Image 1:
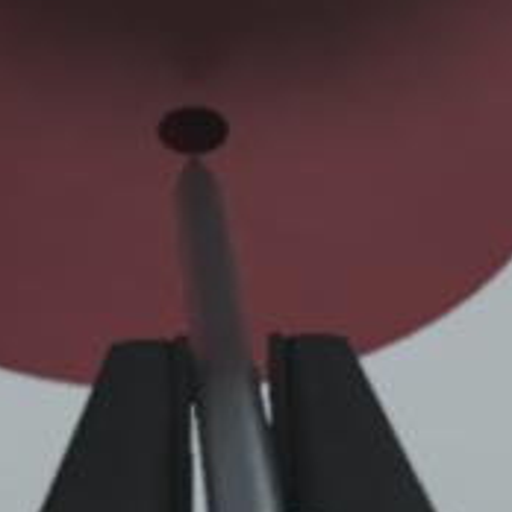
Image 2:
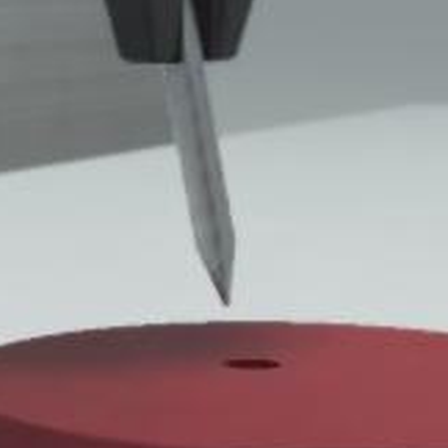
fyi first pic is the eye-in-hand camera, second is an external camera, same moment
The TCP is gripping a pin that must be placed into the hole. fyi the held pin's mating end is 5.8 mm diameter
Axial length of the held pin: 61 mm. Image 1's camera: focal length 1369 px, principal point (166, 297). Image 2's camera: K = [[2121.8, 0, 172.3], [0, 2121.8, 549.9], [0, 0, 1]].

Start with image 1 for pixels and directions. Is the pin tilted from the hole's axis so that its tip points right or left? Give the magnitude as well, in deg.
4° left
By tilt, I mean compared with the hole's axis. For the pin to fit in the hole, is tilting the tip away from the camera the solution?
No
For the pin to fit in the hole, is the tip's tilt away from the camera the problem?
Yes
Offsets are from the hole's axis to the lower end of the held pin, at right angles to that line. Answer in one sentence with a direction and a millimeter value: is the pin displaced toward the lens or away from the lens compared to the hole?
It is displaced 4 mm toward the lens.
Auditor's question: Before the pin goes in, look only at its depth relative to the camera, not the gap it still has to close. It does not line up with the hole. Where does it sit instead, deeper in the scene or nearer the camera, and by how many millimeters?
Nearer the camera, 4 mm
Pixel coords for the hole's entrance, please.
(193, 131)
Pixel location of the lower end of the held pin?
(192, 155)
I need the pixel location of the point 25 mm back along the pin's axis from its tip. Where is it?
(212, 294)
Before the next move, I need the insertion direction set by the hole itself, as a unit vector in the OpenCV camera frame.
[0.00, -0.81, 0.58]
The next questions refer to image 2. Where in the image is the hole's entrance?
(251, 364)
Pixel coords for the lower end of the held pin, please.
(227, 306)
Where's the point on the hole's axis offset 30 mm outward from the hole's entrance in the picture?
(257, 145)
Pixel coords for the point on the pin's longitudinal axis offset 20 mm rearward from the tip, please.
(201, 164)
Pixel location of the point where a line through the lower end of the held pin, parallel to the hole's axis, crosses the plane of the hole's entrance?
(225, 360)
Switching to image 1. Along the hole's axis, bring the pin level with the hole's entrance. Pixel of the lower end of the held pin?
(191, 103)
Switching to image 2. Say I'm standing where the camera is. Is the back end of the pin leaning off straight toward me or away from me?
Away
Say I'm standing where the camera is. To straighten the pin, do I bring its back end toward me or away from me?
Toward
